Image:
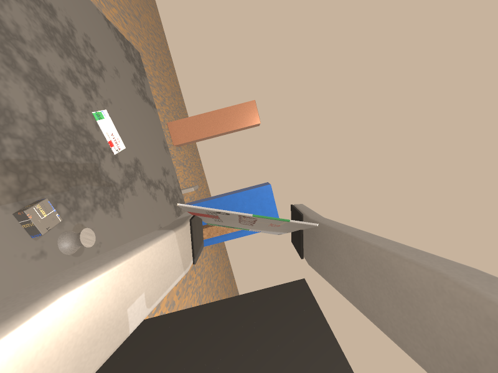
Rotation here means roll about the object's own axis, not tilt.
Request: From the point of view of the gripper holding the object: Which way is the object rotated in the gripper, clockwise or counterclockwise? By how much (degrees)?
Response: clockwise, 10.7°
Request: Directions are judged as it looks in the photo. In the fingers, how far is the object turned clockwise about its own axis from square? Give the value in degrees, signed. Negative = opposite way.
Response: +10.7
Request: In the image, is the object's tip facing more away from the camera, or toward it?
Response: away
